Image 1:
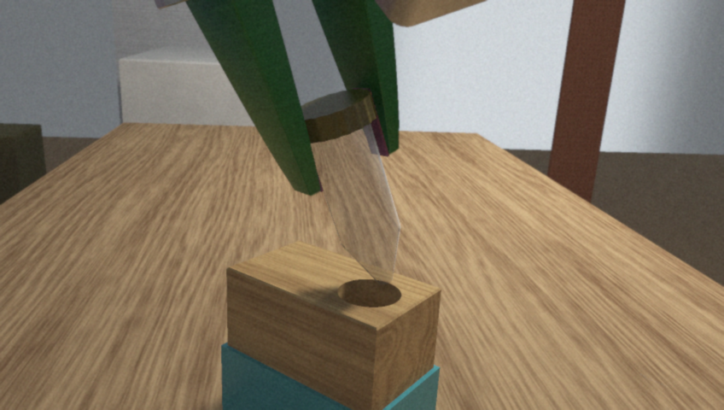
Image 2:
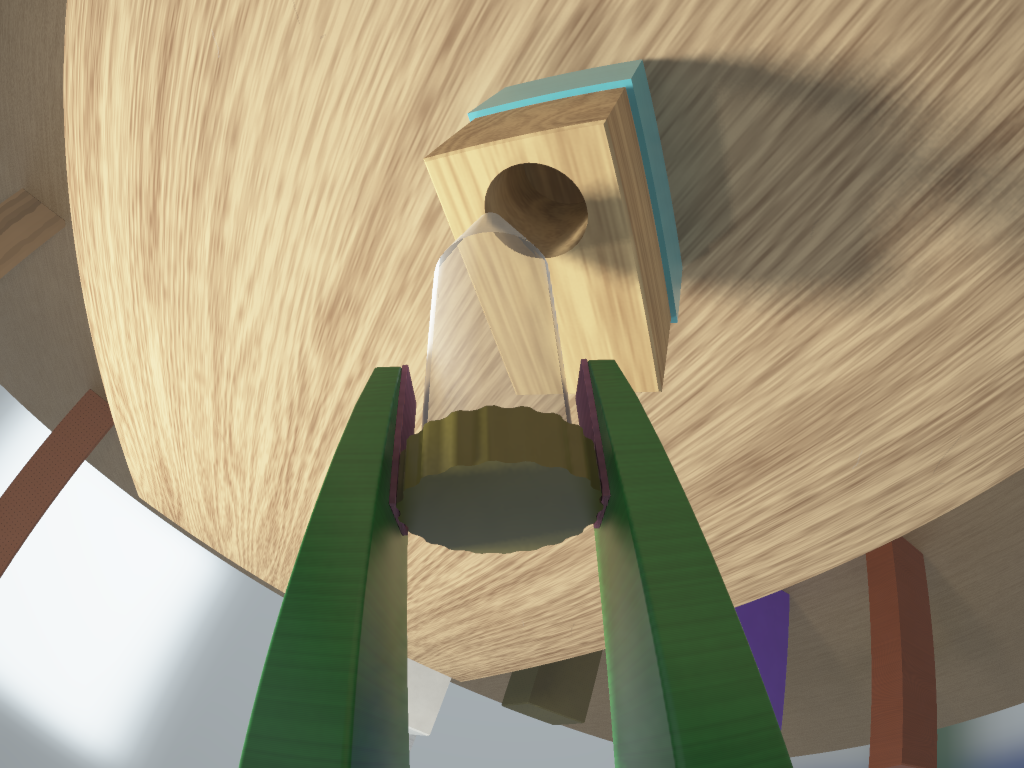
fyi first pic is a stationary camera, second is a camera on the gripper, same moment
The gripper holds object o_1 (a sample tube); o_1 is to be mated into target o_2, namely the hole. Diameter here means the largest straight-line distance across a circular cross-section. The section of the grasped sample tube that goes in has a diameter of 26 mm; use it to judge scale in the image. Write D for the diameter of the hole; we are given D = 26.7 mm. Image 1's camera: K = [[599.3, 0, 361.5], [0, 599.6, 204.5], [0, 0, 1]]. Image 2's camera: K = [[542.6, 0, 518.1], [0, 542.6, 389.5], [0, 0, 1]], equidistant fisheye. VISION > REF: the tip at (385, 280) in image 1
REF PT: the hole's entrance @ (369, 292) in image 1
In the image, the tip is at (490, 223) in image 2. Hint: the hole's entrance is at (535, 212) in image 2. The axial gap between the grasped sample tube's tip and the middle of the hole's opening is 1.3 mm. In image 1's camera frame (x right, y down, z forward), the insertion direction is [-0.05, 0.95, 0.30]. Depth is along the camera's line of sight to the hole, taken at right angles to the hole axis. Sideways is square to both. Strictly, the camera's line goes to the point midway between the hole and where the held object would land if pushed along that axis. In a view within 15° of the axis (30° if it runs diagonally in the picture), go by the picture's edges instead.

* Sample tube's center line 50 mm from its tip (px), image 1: (352, 176)
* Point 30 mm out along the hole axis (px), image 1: (373, 224)
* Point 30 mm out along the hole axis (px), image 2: (497, 273)
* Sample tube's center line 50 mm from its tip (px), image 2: (494, 368)
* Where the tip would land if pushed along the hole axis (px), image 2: (492, 221)
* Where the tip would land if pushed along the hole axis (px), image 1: (385, 283)

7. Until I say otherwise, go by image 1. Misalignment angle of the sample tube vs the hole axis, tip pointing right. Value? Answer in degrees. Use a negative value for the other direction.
18.8

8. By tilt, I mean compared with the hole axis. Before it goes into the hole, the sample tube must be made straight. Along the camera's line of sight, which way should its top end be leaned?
Away from the camera

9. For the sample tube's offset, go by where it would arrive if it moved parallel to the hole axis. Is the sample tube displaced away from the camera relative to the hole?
Yes

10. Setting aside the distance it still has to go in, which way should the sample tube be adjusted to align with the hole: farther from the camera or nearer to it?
Nearer

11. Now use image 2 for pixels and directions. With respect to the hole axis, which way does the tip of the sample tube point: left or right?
Left

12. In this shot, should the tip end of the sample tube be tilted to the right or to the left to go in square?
It should be tilted to the right.
